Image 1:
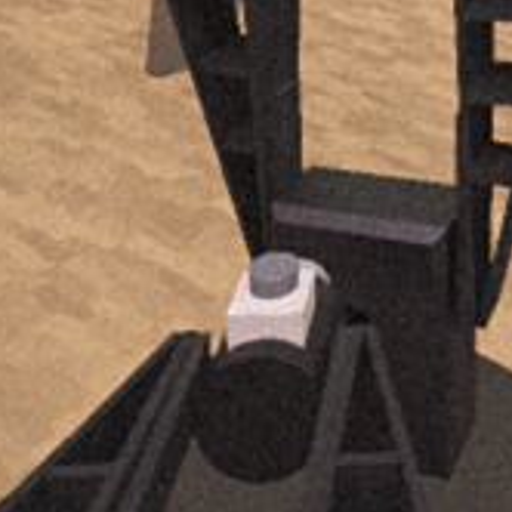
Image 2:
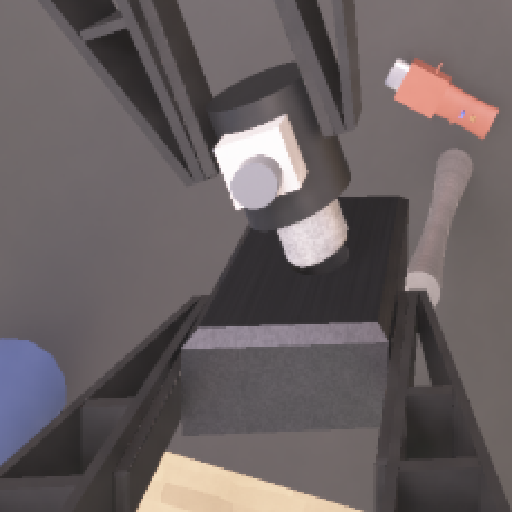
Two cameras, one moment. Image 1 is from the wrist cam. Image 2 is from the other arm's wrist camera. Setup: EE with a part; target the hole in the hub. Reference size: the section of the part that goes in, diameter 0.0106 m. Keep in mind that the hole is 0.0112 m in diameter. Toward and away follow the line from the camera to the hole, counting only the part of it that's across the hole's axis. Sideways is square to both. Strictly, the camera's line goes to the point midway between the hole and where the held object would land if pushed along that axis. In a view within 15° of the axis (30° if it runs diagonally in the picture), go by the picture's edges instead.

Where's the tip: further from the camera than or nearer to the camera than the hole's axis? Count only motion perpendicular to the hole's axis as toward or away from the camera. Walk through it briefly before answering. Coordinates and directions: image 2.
Image 2: tip at (319, 247), hole at (319, 257)
Image 1: tip at (299, 287), hole at (346, 334)
Let g be the gap along the axis, d the offset away from image 2's camera, and s the offset to the right in image 2
s ≈ 0.0 mm
In image 2 it looks 1.5 mm out along the axis: 0.86 g + 0.52 d = 1.5
In image 1 it looks -10.5 mm across the axis (right is positive): 0.71 d - 0.71 s = -10.5
Solving: g = 10.7 mm, d = -14.8 mm
Answer: Nearer
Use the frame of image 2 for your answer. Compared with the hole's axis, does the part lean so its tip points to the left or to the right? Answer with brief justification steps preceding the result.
Tip at (319, 247)
30 mm back along its center line: (261, 87)
If it were straight, that would be at (319, 77)
The difference has a component of 59.2 px to the left
At about 6.2 px/mm, that's 59.2 / 6.2 = 9.5 mm
Its tail end leans asin(9.5 / 30) = 18° that way, so its tip points to the right
Answer: Right
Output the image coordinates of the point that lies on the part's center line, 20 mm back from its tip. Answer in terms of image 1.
(276, 368)
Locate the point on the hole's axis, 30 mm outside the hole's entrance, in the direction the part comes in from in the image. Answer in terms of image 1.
(254, 461)
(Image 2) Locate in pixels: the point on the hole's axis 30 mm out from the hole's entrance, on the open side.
(319, 105)
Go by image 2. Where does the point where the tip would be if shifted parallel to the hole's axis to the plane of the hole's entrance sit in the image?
(319, 307)
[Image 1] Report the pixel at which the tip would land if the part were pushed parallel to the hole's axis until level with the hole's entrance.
(329, 252)
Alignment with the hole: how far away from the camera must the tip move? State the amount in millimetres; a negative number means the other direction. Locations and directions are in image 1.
10.0
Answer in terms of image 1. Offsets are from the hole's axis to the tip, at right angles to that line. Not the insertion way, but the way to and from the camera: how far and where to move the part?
10.0 mm farther from the camera
